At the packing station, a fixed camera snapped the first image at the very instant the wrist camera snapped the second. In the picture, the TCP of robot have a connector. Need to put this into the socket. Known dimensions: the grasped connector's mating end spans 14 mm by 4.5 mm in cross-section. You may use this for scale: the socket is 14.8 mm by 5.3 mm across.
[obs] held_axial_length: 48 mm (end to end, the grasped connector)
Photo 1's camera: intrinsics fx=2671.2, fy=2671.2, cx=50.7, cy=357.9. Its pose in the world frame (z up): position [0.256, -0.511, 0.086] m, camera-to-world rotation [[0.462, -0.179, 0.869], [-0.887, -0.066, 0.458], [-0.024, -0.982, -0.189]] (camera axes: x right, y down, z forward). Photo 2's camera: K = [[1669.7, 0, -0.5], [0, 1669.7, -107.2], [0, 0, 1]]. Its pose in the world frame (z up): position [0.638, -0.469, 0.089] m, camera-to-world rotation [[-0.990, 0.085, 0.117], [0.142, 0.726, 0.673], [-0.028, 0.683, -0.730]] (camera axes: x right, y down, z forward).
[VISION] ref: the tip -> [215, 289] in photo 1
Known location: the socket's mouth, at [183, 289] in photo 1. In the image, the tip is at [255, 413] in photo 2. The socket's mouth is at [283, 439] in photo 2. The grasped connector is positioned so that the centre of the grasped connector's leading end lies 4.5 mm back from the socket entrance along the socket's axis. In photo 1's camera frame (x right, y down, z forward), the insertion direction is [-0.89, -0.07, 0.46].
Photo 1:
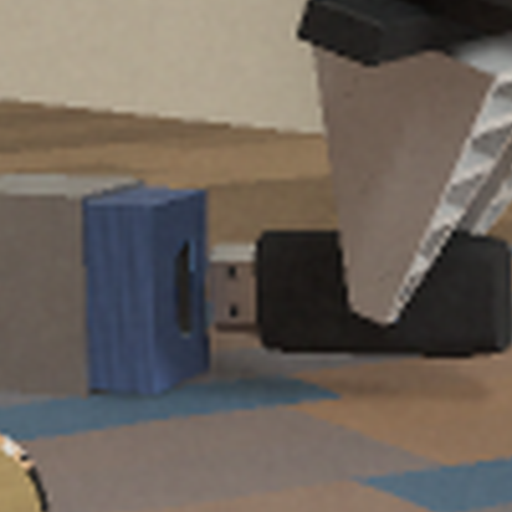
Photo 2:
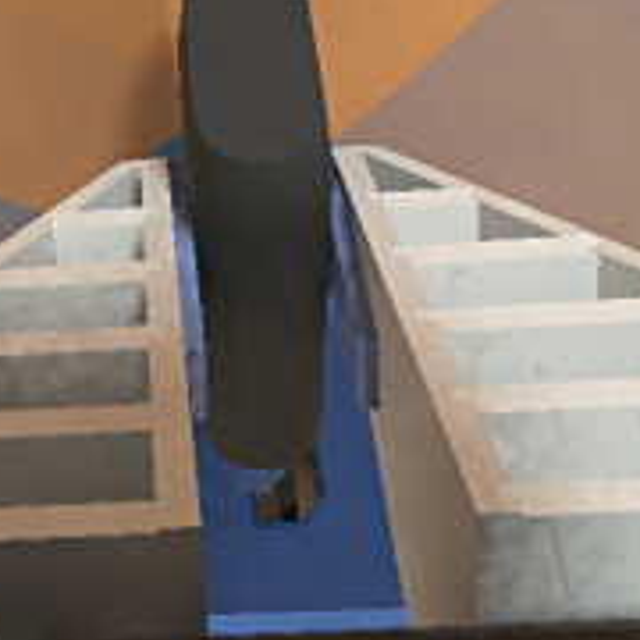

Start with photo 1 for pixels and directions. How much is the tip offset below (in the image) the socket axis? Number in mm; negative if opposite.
-0.4

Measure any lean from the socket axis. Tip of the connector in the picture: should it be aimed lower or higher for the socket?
higher

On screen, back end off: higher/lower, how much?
Higher, 2°

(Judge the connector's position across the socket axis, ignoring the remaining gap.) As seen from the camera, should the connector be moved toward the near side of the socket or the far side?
near

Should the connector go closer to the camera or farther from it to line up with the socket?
Closer

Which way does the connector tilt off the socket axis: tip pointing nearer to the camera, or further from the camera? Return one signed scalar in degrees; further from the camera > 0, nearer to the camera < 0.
2

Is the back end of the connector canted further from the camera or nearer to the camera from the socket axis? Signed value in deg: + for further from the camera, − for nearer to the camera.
-2

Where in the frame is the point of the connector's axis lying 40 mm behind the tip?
[453, 294]

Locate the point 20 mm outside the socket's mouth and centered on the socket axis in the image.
[300, 296]

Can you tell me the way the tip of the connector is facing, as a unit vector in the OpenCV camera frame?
[-0.87, -0.03, 0.49]

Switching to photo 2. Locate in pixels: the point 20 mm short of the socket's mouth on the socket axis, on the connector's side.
[275, 308]

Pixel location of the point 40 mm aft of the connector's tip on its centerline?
[252, 124]

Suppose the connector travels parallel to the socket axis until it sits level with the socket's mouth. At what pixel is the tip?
[257, 440]

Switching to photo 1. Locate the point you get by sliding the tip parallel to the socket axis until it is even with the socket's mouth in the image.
[189, 287]

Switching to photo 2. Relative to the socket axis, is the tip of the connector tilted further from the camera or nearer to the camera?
further

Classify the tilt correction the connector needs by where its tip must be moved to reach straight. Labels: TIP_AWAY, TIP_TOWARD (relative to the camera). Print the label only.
TIP_TOWARD
